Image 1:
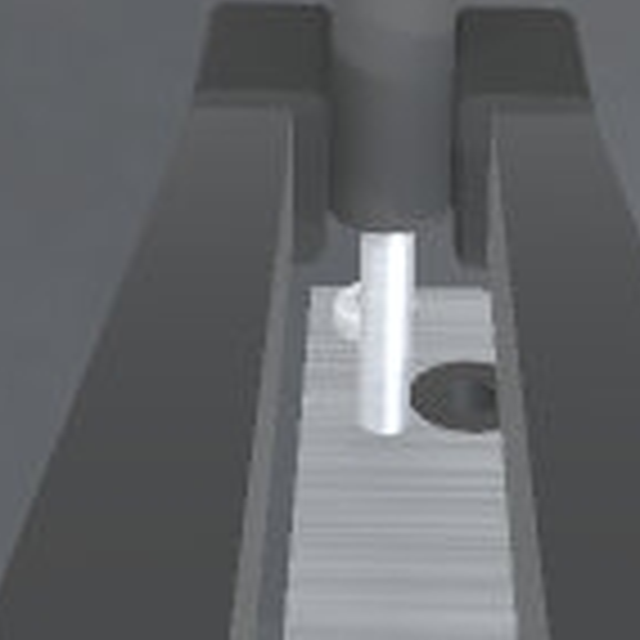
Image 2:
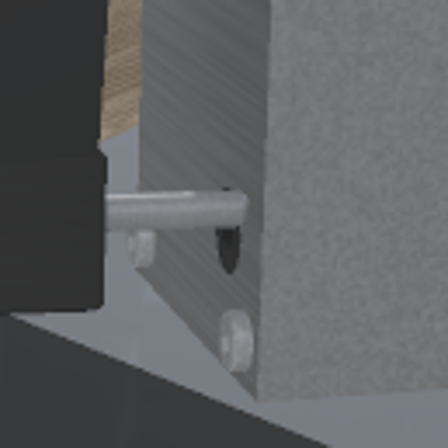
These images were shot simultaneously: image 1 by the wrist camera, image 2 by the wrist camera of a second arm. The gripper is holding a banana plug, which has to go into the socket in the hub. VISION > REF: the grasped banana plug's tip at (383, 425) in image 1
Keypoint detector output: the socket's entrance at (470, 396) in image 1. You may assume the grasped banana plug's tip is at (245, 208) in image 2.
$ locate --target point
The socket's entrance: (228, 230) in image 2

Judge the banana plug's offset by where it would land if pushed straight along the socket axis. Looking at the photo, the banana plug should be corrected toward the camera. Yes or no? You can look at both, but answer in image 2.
No

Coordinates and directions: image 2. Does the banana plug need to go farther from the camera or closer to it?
Farther from the camera, by 7.7 mm.

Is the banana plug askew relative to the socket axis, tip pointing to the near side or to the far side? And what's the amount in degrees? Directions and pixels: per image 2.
0 degrees

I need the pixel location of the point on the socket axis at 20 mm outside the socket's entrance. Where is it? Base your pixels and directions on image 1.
(478, 158)

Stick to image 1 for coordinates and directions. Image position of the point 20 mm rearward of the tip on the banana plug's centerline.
(390, 180)

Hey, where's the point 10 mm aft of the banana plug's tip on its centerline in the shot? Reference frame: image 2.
(154, 211)

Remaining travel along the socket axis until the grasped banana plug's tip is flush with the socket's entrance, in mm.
0.2 mm

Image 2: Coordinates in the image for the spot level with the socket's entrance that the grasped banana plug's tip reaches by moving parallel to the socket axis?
(246, 208)

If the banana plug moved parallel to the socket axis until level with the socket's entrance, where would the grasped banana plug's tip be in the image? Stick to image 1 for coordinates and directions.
(383, 427)

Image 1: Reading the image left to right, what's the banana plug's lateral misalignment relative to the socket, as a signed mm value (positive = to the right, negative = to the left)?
-6.6 mm

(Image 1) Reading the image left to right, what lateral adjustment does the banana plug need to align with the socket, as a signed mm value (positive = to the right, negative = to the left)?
+6.6 mm
